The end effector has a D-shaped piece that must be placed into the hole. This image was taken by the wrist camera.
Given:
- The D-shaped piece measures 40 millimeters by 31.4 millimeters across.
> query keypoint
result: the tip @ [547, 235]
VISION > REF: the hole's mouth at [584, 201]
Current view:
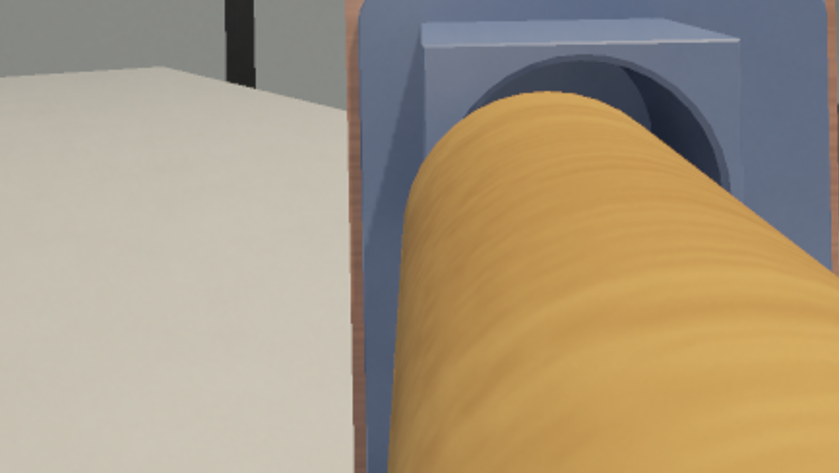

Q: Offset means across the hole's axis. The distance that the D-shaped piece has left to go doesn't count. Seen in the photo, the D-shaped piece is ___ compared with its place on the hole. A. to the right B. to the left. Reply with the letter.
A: B

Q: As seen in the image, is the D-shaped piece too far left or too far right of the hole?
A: Too far left

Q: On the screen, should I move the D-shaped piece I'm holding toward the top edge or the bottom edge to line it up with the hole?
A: top

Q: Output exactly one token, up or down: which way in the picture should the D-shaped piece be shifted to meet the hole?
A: up

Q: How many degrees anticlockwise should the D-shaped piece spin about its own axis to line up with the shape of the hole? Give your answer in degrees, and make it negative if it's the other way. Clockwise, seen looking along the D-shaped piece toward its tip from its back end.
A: 1

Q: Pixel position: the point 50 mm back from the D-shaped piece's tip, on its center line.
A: [604, 363]

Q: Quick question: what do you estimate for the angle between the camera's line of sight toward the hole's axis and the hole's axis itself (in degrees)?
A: 14 degrees

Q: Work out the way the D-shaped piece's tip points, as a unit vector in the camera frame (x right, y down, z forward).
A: [0.00, 0.00, 1.00]

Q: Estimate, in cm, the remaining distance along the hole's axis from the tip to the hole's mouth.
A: Unclear when looking along the axis: about 0 to 1.1 cm. A side view would settle it.

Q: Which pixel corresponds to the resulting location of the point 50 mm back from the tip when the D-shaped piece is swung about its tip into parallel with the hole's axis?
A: [604, 363]

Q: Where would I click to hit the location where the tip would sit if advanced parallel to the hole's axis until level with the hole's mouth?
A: [542, 225]
